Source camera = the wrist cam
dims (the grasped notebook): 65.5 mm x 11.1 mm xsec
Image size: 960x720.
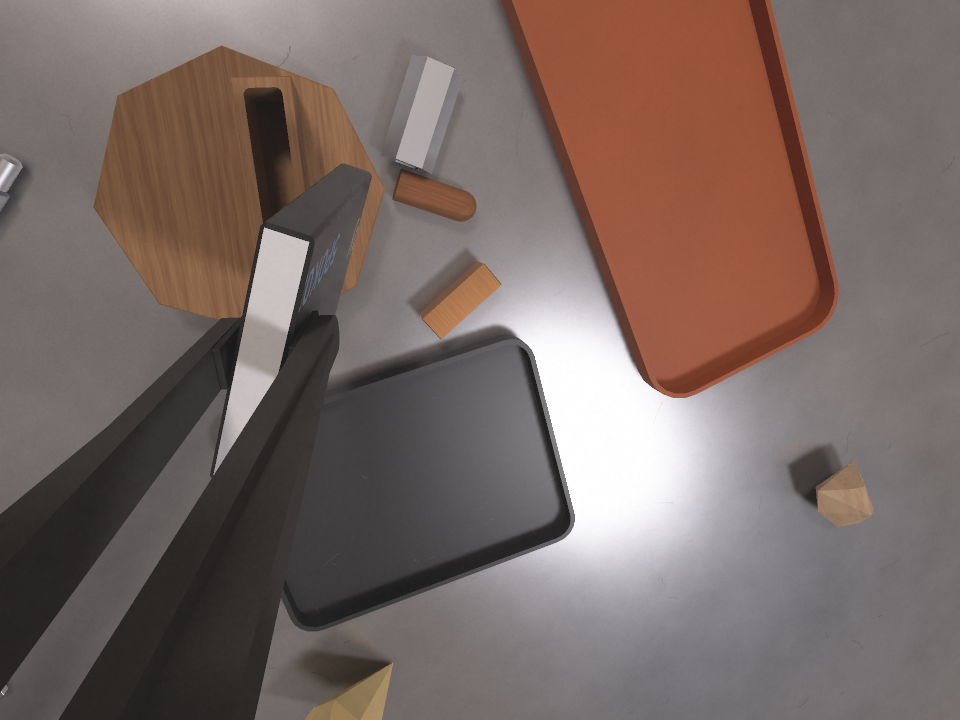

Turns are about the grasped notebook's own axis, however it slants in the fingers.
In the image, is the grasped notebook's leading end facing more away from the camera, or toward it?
away
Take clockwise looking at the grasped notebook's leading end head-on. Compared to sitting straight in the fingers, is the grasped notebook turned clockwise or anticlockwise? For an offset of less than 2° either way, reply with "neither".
anticlockwise
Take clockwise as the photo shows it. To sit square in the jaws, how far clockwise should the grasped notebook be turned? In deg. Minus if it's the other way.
-20.3
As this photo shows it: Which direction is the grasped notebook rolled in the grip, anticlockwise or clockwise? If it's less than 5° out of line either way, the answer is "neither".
clockwise
